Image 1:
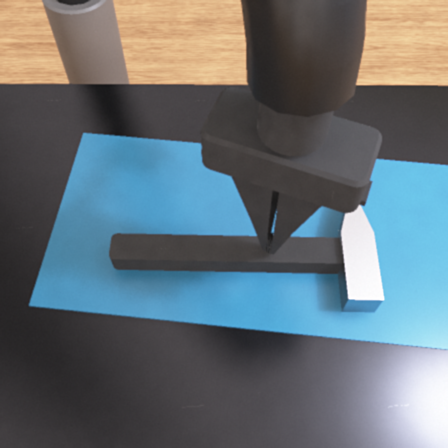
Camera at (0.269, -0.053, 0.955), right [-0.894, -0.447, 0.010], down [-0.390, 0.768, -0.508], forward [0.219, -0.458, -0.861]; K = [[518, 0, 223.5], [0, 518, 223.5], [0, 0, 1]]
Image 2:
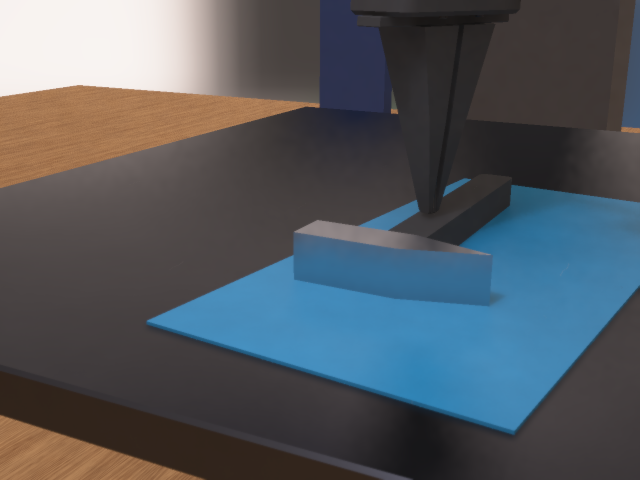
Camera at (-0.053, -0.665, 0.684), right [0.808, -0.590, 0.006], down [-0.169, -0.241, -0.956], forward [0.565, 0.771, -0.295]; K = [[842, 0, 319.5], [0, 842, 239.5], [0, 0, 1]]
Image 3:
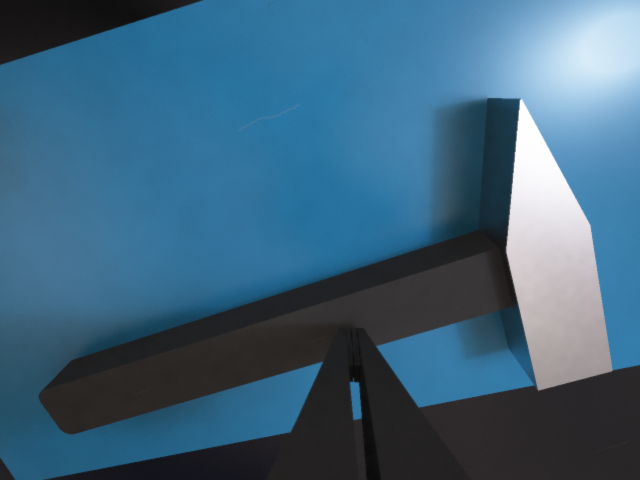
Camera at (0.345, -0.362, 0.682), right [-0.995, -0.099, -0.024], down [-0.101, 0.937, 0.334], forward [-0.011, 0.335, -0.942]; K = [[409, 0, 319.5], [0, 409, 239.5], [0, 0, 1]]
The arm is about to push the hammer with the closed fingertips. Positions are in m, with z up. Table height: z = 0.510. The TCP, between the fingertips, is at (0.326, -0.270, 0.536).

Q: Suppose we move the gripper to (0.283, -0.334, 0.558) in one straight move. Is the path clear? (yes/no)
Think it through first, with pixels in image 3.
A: Path of the gripper's tip: (350, 335) to (518, 211)
Height above the table: 0.026 m to 0.048 m
Nothing is in the way.
Answer: yes
